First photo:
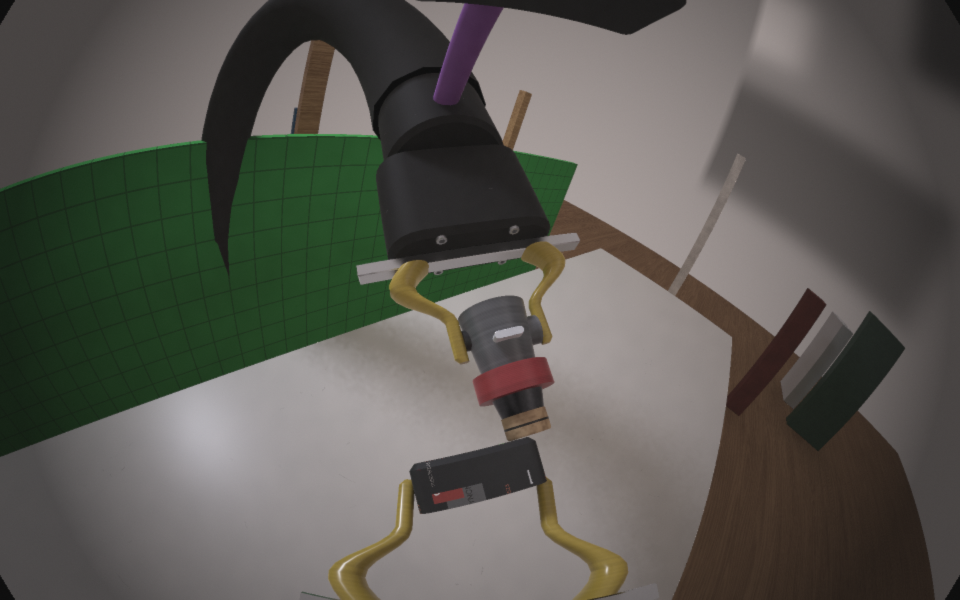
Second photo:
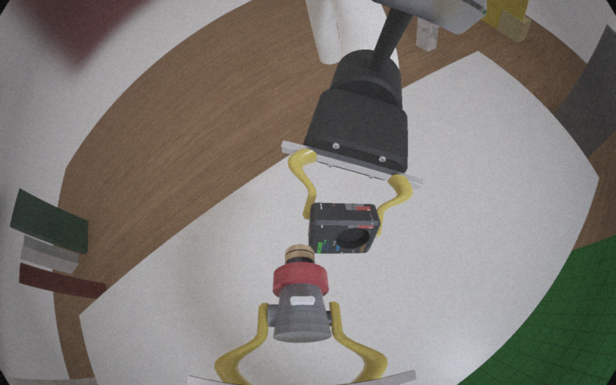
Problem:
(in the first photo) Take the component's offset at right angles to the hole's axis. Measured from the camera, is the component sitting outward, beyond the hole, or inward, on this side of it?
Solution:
Outward

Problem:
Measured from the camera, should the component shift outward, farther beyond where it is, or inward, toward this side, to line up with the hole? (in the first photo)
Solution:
Inward

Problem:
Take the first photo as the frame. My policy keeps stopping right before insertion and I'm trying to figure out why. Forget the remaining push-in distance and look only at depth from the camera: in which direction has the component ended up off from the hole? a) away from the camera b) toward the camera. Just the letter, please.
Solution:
a

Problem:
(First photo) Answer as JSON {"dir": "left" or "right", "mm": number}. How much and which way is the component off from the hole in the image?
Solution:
{"dir": "right", "mm": 29.0}

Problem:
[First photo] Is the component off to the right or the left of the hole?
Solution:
It's off to the right.

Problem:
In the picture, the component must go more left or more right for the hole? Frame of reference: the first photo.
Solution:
More left
